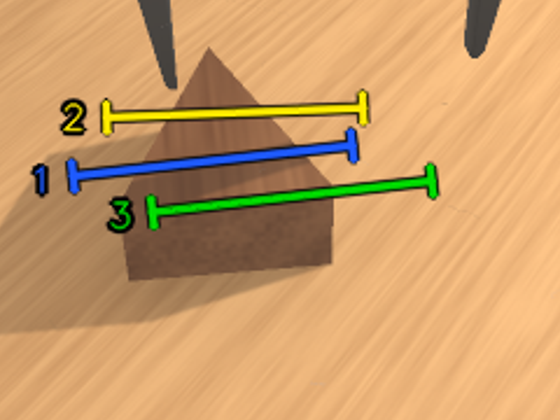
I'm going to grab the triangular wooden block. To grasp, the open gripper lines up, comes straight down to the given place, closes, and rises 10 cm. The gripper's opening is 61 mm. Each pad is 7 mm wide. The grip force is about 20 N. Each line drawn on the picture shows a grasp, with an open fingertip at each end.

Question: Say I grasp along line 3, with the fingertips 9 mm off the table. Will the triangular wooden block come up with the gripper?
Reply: No.
